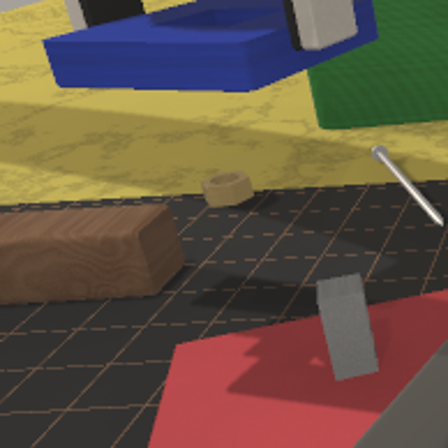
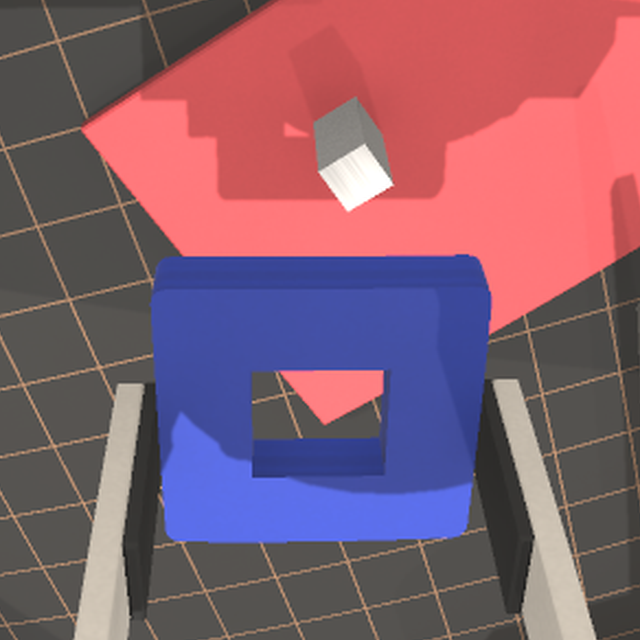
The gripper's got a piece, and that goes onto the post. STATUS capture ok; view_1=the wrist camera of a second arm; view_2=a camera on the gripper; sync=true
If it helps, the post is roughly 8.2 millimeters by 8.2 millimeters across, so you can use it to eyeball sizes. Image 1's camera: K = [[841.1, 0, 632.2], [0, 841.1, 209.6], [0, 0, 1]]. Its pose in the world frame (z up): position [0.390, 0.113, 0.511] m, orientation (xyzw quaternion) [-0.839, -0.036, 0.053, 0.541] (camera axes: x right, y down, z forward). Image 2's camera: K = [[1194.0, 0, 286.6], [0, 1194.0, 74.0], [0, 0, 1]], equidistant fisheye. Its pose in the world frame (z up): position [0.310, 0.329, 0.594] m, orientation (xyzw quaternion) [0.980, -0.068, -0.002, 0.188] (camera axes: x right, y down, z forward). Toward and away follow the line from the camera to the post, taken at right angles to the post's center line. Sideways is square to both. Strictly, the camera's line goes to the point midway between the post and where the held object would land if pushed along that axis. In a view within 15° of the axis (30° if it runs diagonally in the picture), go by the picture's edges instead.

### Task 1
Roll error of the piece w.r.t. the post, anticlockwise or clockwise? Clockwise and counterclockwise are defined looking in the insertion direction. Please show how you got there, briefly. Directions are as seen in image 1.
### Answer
Across its leading end, its midline runs from (141,59) to (325,62)
Matched to the post, that would run from (109,74) to (343,47)
So it's rolled about 34° clockwise
Answer: Clockwise
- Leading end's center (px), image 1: (230,60)
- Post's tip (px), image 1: (339,286)
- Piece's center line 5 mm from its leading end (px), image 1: (223,31)
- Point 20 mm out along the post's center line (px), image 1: (318,191)
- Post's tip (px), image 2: (356,178)
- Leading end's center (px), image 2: (317,388)
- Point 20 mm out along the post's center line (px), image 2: (366,244)
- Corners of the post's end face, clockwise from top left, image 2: (318,172), (364,143), (393,184), (347,211)
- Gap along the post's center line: 45.7 mm
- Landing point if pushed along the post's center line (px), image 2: (304,208)
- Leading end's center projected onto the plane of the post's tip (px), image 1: (289,295)

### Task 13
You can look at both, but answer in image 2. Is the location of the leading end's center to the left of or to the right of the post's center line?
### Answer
Left

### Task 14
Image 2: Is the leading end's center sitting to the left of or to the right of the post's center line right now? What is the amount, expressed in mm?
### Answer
Left, 8.3 mm
